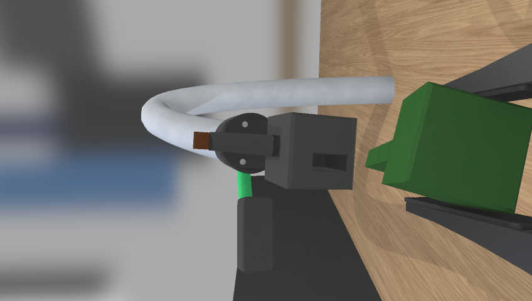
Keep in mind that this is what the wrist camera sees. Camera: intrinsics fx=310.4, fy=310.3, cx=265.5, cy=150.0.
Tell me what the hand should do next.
Swing the held piece's tail end 7 degrees down in the image and 21 degrees farther from the camera, pivoting on its leading end. Twist it 14 degrees counterclockwise, as seen from its tail end. Move the held piece 2.9 mm down in the image and 8.7 mm closer to the camera. Then guide it straight in.

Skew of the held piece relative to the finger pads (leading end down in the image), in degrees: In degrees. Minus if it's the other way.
7

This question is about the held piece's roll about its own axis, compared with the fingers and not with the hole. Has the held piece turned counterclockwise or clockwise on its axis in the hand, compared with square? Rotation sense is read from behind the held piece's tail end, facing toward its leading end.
Clockwise
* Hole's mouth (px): (330, 162)
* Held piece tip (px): (388, 164)
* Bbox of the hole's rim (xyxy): [312, 153, 347, 171]
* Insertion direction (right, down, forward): [-0.30, -0.04, 0.95]
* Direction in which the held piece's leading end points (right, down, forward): [0.05, 0.13, 0.99]
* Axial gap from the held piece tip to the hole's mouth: 34.1 mm
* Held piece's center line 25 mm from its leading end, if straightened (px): (436, 170)
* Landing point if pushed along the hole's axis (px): (345, 159)
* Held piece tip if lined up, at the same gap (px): (370, 169)
